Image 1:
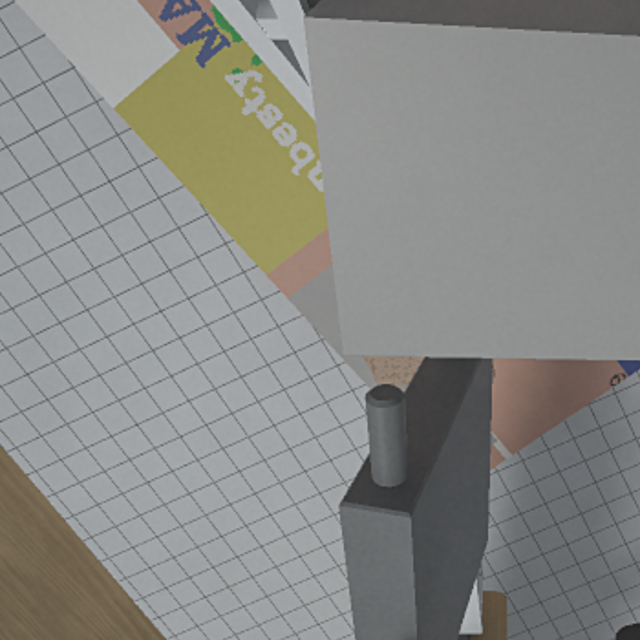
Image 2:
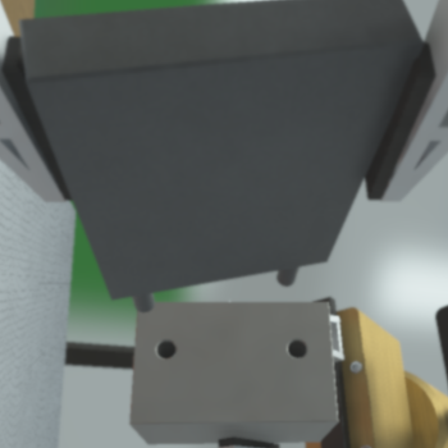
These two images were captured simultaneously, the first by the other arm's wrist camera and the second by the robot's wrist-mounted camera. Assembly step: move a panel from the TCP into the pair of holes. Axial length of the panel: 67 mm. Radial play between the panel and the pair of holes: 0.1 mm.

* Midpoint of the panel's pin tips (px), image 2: [216, 291]

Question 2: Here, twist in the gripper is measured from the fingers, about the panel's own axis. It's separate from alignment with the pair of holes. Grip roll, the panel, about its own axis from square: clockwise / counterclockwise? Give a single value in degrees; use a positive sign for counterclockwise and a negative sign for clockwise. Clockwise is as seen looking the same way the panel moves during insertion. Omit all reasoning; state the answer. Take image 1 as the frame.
12.1
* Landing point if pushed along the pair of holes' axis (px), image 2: [218, 318]
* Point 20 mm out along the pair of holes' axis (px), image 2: [232, 318]
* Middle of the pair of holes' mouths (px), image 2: [232, 349]
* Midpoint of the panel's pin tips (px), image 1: [426, 323]

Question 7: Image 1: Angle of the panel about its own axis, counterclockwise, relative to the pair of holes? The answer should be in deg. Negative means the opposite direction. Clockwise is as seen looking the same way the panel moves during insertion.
12.9
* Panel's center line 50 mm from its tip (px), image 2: [224, 137]
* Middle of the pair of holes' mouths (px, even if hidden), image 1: [491, 235]
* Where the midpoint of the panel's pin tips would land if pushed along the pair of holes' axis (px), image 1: [423, 220]

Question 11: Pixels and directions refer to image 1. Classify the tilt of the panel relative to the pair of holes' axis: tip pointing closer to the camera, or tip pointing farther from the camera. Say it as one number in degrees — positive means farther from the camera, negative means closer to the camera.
2.8

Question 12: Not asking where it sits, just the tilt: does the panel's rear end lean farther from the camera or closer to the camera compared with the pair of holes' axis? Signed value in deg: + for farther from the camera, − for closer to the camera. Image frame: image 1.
-2.8
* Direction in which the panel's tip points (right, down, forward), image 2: [-0.09, 0.35, 0.93]

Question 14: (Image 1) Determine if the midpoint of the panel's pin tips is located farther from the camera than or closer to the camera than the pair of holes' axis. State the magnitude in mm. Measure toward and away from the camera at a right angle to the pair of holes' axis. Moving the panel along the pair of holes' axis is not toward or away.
Farther, 4.0 mm

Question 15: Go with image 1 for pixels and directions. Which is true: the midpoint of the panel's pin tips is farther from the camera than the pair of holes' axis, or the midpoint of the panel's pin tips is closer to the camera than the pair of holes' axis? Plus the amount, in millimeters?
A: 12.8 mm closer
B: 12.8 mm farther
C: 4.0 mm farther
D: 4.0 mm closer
C

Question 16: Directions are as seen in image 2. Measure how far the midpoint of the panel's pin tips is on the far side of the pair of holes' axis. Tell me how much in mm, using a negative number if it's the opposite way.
8.9

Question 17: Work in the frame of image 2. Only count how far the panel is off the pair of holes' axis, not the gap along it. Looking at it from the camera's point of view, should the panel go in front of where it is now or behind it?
front
